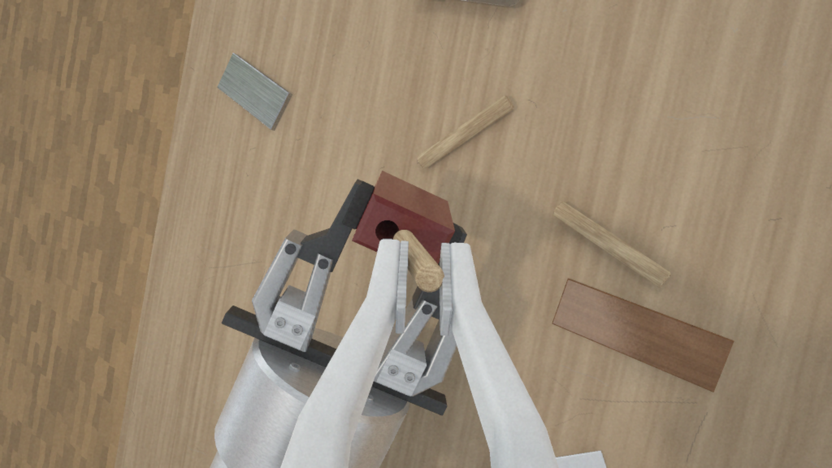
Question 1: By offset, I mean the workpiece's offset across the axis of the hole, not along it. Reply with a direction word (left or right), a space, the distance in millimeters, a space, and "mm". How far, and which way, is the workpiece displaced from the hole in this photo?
right 6.8 mm
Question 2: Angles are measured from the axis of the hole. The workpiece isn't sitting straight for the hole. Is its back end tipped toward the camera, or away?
Toward
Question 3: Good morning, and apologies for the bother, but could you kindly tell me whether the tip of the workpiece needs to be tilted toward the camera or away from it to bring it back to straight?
Toward
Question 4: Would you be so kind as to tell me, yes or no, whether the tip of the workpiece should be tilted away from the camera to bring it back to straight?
No
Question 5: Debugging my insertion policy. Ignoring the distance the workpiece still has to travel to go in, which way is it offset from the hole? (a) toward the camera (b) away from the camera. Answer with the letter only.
b
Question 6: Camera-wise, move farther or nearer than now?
Nearer
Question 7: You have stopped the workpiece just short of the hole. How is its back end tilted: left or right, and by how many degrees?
Right, 8°
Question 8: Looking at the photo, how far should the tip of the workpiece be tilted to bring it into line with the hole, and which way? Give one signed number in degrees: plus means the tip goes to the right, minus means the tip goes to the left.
8°
